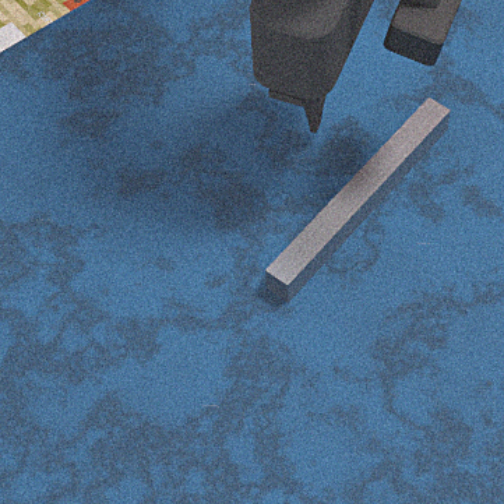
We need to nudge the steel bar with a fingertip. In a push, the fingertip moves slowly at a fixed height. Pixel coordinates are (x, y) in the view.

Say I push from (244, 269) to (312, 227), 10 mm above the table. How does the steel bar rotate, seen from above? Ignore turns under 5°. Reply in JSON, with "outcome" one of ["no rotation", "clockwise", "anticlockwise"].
{"outcome": "no rotation"}
